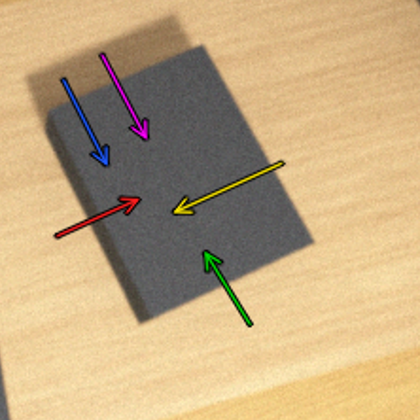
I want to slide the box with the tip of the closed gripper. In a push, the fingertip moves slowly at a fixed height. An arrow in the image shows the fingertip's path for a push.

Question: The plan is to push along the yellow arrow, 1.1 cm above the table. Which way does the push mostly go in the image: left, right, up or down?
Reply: left

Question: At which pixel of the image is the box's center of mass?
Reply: (171, 184)

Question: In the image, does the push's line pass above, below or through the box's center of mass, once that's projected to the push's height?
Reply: Below it

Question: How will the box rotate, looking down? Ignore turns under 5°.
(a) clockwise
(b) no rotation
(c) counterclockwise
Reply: a
